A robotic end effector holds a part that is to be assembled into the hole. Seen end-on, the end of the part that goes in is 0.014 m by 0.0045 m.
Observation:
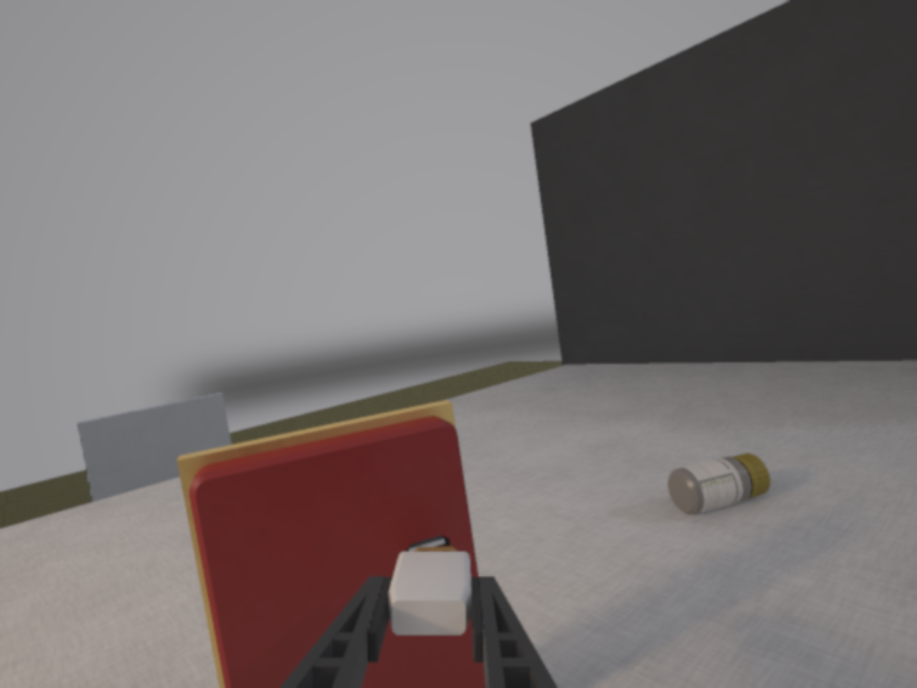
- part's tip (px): (435, 554)
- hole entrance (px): (427, 547)
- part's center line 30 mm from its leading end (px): (430, 604)
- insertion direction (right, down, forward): [-0.34, -0.02, 0.94]
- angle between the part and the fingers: 0.0°
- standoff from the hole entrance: 8.4 mm
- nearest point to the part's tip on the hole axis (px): (436, 558)
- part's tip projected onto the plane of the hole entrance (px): (427, 543)

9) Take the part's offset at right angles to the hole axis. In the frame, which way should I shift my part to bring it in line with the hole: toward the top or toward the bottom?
bottom

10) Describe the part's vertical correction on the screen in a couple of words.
Move it down

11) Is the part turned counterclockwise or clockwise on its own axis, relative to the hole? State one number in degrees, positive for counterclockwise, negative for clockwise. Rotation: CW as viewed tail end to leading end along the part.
-9.1

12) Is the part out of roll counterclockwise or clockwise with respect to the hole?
clockwise

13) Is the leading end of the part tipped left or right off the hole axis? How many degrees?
right, 19.9°
